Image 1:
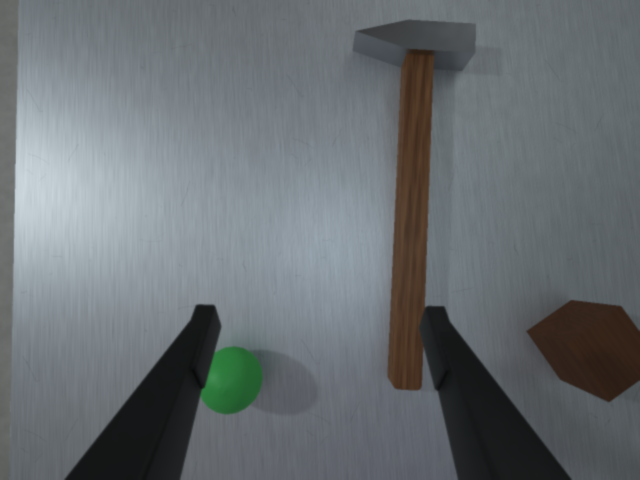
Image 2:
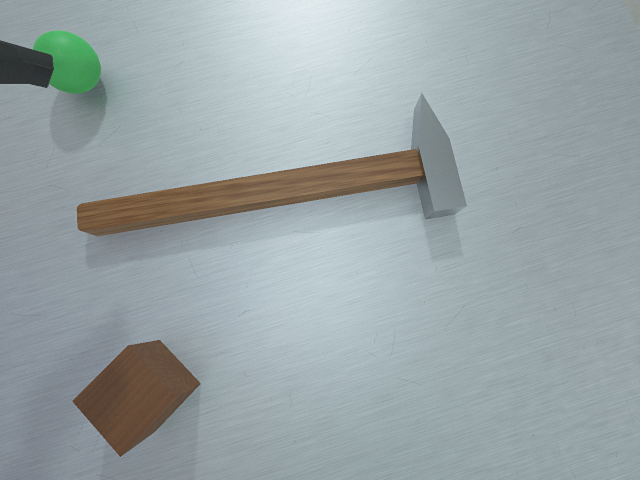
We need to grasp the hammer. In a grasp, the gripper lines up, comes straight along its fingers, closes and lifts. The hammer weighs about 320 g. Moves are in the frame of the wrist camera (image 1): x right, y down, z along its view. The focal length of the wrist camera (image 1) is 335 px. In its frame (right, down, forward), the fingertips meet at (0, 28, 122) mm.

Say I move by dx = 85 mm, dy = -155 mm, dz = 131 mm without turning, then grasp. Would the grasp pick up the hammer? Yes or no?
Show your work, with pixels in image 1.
Open fingertips: (383, 71) and (481, 72)
Their height above the table: 10 mm
Way in: clear.
The fingers overlap it by 15 mm from their tips.
Width at the pads: 20 mm
Once gripped, the pads press on it head-on.
Weight: about 320 g
Center of mass: (420, 71)
The pads can hold that.
Answer: Yes

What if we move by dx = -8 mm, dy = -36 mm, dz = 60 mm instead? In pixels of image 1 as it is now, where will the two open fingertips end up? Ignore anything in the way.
(237, 224) and (373, 225)

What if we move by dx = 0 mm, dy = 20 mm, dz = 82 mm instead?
(259, 317) and (380, 318)

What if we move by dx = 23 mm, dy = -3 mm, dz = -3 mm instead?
(280, 308) and (487, 309)

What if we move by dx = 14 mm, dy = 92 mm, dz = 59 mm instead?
(278, 460) and (414, 461)
